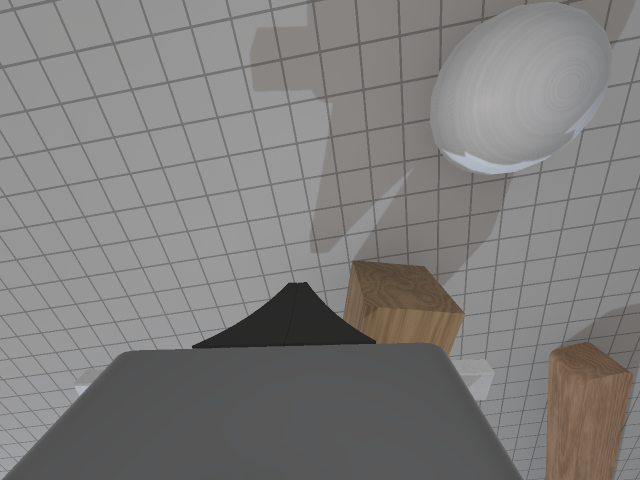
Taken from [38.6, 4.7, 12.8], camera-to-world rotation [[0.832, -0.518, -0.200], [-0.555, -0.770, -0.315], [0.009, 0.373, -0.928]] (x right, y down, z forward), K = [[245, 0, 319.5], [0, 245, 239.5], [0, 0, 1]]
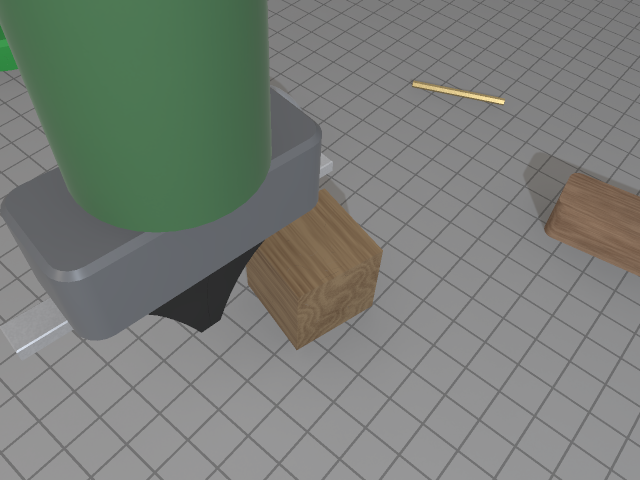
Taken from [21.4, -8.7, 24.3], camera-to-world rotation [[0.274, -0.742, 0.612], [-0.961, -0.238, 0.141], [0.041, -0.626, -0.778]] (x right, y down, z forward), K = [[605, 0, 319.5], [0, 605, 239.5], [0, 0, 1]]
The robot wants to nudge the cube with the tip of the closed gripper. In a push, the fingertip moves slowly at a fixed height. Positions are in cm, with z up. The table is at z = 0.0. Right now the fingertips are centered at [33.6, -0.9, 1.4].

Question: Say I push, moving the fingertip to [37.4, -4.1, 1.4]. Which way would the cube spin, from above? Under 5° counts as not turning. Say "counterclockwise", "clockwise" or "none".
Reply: clockwise
